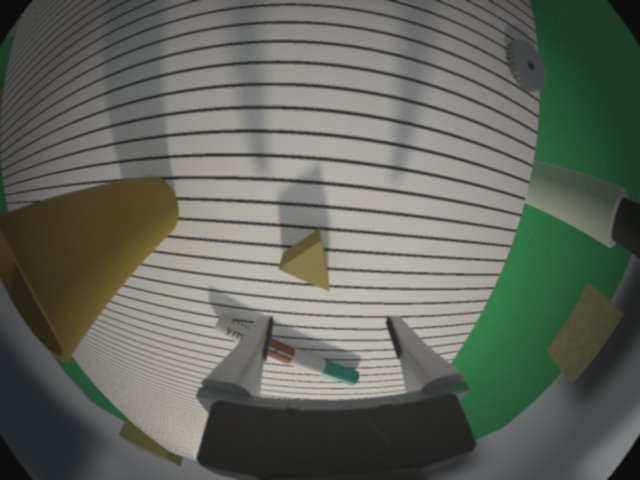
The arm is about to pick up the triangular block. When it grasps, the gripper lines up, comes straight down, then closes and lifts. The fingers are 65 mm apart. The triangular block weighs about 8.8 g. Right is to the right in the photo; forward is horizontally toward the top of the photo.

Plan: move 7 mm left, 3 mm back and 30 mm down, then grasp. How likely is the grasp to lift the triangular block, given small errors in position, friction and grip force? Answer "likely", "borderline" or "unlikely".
unlikely

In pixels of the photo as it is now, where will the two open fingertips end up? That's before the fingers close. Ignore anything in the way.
(270, 292) and (365, 293)

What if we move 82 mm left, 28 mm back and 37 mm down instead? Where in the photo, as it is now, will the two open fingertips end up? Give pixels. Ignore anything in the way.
(190, 307) and (263, 314)

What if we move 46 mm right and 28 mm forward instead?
(358, 278) and (465, 274)
